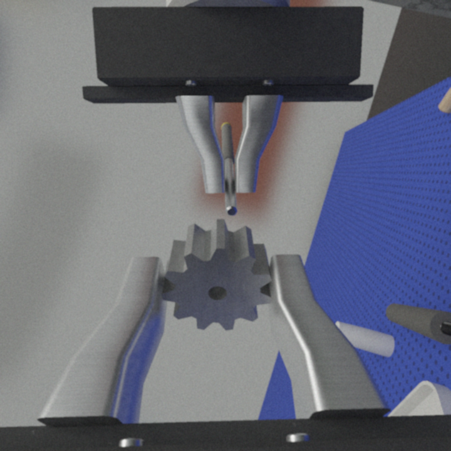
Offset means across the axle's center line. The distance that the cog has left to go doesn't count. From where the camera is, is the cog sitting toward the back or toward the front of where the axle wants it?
front

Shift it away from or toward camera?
Away

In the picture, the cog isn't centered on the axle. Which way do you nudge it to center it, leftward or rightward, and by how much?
Rightward, 5.9 mm

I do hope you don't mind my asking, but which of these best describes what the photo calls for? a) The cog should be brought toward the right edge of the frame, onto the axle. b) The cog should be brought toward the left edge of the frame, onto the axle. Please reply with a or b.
a
